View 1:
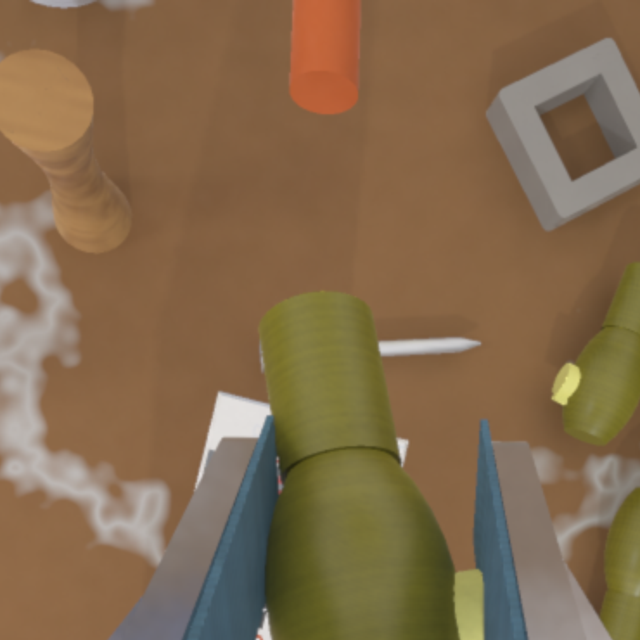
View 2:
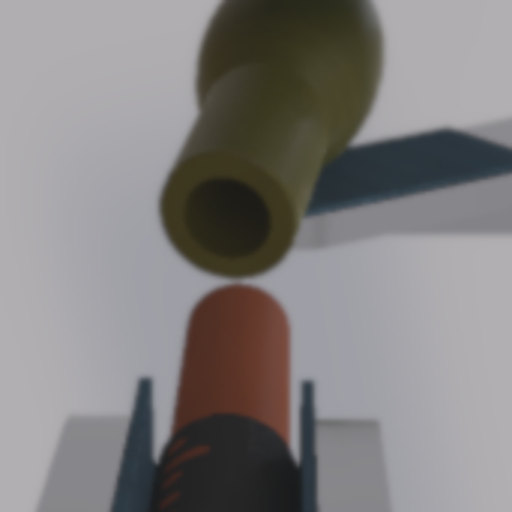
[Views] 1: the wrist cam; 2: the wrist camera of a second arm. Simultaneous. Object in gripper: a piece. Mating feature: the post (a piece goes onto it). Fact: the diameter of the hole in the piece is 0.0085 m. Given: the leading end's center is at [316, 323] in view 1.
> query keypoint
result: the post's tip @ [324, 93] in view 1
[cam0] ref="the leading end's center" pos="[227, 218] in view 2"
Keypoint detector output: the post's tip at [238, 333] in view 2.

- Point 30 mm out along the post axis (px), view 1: [315, 329]
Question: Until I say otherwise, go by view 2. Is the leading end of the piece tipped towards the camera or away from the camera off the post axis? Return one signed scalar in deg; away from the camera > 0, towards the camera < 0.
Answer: 12
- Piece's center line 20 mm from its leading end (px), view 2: [266, 123]
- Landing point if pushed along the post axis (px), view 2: [214, 334]
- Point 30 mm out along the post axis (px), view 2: [247, 212]
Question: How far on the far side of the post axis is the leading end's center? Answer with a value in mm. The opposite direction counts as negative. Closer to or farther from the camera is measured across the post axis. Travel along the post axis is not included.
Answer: 0.3
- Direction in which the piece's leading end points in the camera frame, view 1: [-0.18, -0.93, 0.32]
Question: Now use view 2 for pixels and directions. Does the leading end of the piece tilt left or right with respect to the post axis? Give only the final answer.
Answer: Left
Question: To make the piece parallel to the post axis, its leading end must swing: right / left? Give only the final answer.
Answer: Right
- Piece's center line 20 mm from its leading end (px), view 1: [342, 478]
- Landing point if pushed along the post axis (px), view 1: [323, 103]
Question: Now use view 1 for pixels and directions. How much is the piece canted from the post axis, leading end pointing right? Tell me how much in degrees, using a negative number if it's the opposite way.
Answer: -10
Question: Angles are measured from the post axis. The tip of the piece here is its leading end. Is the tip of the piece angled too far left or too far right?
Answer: Too far left
